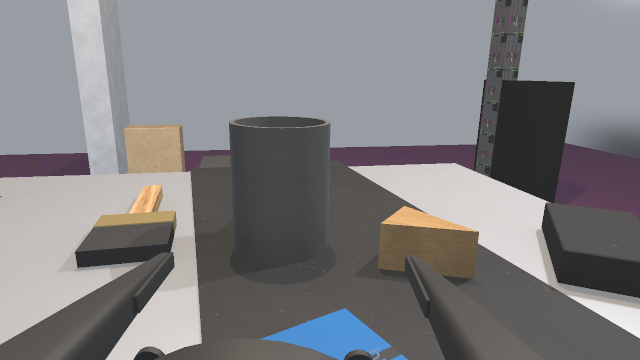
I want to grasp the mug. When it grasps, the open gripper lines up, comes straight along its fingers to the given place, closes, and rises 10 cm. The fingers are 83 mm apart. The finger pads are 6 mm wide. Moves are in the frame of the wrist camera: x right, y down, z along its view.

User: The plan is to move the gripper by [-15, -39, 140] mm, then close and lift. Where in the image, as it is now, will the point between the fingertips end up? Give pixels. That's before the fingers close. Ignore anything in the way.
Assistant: [283, 165]

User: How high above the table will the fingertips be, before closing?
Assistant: 68 mm

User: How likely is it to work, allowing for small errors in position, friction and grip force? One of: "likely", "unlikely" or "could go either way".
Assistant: could go either way

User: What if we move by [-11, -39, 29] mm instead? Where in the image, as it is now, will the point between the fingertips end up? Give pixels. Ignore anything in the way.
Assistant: [269, 156]

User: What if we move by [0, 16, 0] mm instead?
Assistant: [289, 304]
